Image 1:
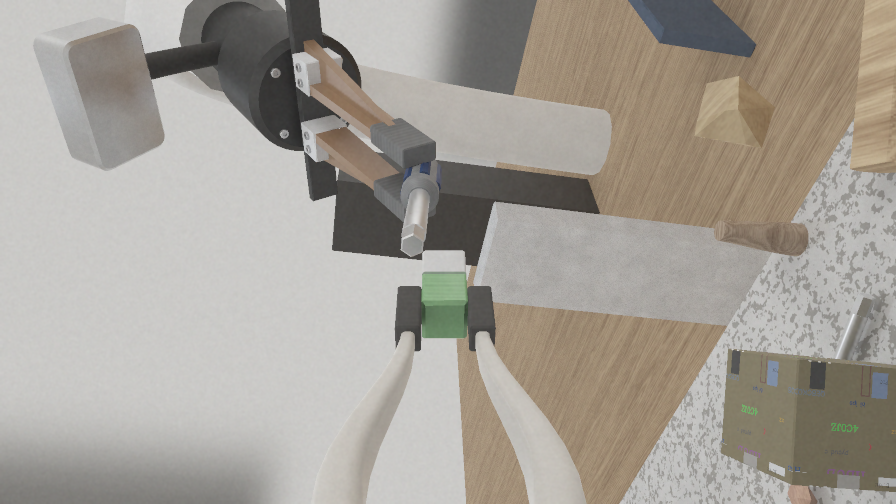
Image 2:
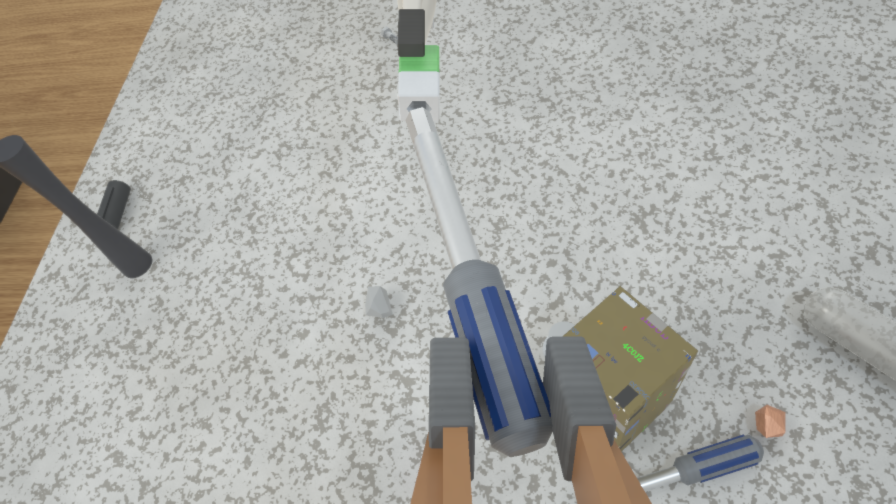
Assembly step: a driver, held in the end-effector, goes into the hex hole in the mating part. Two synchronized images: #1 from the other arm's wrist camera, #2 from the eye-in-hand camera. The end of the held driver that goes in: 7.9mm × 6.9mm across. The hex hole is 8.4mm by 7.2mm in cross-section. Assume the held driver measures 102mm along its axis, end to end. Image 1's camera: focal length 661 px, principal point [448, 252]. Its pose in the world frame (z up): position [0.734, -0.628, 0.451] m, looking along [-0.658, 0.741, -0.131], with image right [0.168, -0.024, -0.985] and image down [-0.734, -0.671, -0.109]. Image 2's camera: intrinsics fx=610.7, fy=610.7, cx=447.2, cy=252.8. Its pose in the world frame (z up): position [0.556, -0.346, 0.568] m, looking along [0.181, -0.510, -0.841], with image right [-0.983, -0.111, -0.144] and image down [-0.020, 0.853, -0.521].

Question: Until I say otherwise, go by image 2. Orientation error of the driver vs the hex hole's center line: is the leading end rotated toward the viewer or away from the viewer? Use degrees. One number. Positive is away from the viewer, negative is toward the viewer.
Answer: 0
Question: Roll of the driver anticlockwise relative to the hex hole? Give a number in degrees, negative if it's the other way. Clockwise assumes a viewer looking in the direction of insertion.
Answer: +6
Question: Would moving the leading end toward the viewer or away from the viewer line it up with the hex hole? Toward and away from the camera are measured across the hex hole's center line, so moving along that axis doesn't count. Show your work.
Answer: Image 2: leading end at [417, 115], hex hole at [419, 109]
Image 1: leading end at [412, 245], hex hole at [443, 268]
Let g be the gap along the axis, d the offset away from image 2's camera, and s the offset to the right in image 2
s ≈ -0.4 mm
In image 2 it looks 1.9 mm out along the axis: 0.73 g + 0.69 d = 1.9
In image 1 it looks -9.6 mm across the axis (right is positive): 1.0 d + 0.02 s = -9.6
Solving: g = 11.7 mm, d = -9.6 mm
So: away
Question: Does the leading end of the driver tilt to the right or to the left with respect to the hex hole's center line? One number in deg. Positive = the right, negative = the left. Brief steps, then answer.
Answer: Leading end at [417, 115]
50 mm back along its center line: [463, 255]
If it were straight, that would be at [415, 259]
The difference has a component of 48.4 px to the right
At about 3.81 px/mm, that's 48.4 / 3.81 = 12.7 mm
Its tail end leans asin(12.7 / 50) = 15° that way, so its leading end points to the left
So: -15
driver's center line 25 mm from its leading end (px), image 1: [415, 221]
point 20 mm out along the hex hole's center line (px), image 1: [443, 231]
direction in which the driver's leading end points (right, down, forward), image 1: [0.00, 0.35, -0.94]
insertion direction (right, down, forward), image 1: [0.02, 0.57, -0.82]
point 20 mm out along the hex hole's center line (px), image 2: [418, 157]
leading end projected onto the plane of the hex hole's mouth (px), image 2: [418, 87]
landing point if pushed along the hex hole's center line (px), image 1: [411, 268]
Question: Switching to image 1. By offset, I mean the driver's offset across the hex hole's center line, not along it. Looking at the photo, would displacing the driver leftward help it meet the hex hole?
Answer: No
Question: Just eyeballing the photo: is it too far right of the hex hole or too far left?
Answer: It's too far left.
